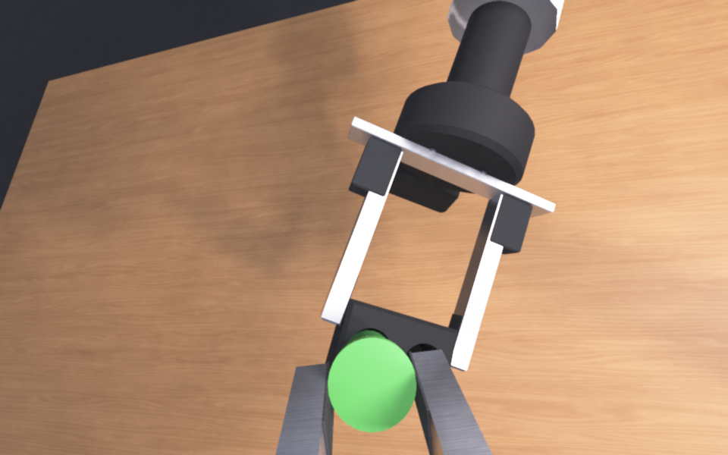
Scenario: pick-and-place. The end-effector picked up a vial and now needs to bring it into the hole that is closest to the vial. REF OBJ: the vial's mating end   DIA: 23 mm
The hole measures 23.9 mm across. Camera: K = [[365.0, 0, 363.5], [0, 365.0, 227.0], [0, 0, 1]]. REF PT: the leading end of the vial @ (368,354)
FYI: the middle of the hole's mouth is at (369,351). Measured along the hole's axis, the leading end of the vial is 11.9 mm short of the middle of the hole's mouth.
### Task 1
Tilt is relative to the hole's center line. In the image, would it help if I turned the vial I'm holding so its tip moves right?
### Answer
No
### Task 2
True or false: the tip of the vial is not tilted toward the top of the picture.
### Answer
False
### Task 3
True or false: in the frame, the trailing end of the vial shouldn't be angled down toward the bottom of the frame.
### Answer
True
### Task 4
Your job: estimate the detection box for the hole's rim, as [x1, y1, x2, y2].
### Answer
[347, 328, 391, 375]
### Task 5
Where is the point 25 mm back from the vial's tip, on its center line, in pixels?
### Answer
(369,362)
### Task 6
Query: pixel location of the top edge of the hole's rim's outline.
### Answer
(369,328)
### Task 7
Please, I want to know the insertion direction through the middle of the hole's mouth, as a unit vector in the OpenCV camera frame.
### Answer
[-0.20, 0.24, 0.95]
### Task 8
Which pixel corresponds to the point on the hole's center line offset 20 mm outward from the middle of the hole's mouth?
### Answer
(379,355)
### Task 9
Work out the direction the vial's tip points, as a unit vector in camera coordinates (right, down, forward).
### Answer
[-0.01, 0.20, 0.98]
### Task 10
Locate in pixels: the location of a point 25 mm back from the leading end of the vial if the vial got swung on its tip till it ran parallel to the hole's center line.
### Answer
(380,359)
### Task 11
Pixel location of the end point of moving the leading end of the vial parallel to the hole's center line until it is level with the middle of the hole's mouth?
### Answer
(363,352)
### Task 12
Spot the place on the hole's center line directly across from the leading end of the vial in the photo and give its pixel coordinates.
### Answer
(375,353)
